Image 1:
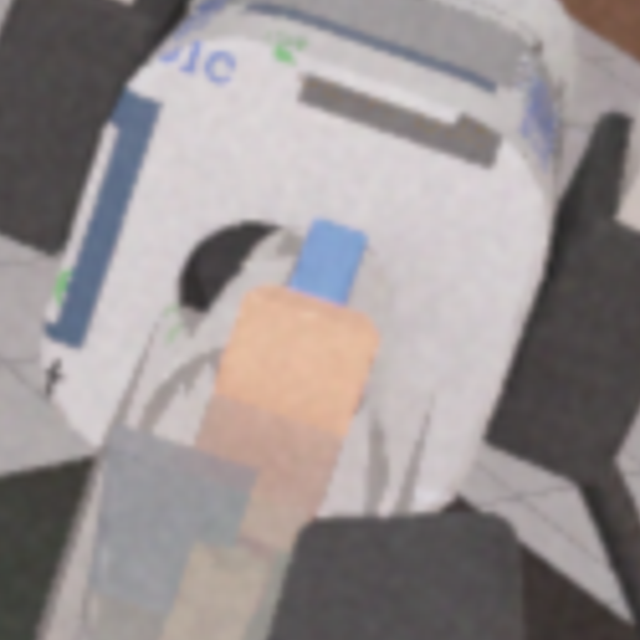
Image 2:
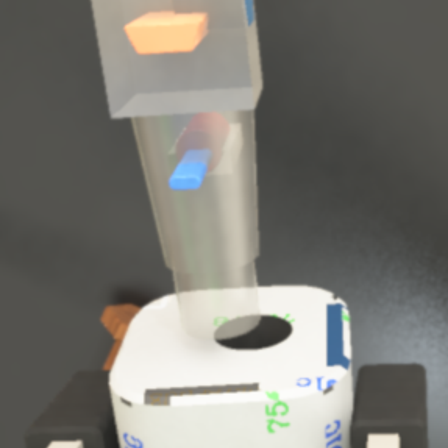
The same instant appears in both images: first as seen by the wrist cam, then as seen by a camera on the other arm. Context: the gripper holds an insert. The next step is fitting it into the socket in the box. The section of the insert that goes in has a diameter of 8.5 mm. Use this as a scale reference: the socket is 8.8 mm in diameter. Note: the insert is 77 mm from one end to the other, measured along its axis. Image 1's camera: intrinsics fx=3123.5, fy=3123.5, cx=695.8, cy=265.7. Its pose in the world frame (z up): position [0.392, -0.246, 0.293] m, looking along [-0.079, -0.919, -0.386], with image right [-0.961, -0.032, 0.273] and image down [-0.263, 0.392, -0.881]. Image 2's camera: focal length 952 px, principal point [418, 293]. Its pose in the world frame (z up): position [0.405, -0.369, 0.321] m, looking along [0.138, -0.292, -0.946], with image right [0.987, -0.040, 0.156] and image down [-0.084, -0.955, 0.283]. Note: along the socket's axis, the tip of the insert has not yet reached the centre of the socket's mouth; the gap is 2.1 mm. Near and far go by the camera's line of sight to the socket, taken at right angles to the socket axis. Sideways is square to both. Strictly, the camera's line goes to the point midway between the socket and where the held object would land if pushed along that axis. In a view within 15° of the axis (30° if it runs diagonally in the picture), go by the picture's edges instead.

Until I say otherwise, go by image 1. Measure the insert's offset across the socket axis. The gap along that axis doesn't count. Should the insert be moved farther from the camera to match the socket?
Yes
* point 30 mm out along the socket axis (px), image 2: [227, 60]
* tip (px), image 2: [221, 324]
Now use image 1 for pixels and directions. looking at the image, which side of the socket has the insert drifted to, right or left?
right
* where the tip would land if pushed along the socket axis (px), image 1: [319, 285]
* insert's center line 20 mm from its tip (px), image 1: [271, 430]
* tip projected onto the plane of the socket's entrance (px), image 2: [223, 341]
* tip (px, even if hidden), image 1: [315, 295]
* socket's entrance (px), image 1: [255, 297]
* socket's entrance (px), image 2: [253, 331]
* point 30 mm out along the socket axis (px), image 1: [168, 472]
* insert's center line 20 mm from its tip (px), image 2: [197, 142]
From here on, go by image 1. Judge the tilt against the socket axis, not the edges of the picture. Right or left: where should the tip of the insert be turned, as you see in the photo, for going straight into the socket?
right
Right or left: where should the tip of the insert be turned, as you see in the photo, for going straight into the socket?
right
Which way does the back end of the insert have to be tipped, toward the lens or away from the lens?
Toward the lens
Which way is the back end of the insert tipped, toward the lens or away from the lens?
Away from the lens
